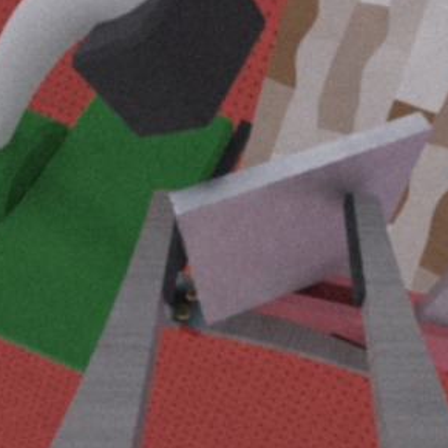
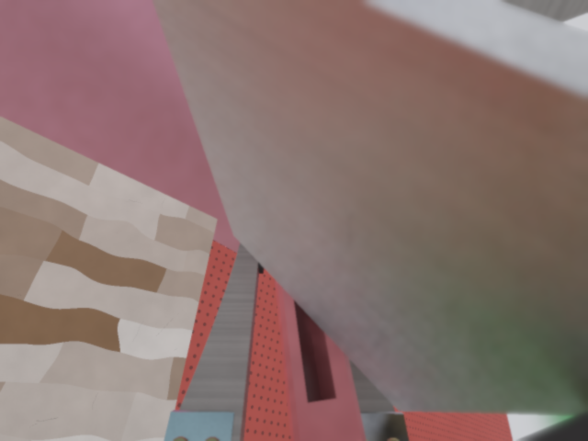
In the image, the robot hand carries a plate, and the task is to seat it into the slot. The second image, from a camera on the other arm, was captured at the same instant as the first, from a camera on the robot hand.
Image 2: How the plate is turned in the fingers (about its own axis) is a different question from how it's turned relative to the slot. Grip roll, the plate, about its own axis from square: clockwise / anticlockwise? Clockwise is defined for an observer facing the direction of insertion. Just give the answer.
Anticlockwise
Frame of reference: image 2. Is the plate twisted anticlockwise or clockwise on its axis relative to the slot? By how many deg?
35° anticlockwise
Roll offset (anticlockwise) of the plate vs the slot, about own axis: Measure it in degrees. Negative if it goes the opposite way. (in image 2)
35
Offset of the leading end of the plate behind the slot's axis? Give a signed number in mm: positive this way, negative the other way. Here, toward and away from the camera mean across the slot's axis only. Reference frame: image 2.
-8.6
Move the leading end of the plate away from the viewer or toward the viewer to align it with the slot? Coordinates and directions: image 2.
Away
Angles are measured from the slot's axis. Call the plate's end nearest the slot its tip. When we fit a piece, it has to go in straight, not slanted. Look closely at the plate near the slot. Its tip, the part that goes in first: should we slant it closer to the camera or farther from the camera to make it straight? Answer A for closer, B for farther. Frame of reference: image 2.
A
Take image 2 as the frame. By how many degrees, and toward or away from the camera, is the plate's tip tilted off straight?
2 degrees, away from the camera.
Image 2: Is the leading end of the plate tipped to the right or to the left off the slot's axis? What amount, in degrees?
2° right
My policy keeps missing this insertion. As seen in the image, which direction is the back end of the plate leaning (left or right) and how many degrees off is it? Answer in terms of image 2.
Left, 2 degrees
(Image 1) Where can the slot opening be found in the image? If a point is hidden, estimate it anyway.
[315, 288]
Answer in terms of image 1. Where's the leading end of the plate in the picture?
[289, 285]
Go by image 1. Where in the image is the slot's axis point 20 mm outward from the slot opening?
[322, 267]
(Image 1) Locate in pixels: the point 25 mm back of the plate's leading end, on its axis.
[293, 255]
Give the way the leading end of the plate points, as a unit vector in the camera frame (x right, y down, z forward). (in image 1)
[-0.01, 0.51, 0.86]
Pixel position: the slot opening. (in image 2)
[301, 273]
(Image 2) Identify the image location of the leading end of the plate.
[310, 303]
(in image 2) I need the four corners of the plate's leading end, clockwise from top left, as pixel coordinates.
[233, 235], [247, 225], [413, 391], [398, 411]
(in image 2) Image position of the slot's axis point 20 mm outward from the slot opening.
[306, 240]
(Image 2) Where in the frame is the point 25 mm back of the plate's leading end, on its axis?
[316, 268]
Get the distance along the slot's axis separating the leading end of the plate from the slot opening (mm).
0.6
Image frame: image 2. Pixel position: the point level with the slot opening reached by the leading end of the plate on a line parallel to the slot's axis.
[310, 303]
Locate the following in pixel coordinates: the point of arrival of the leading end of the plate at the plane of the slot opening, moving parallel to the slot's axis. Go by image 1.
[289, 285]
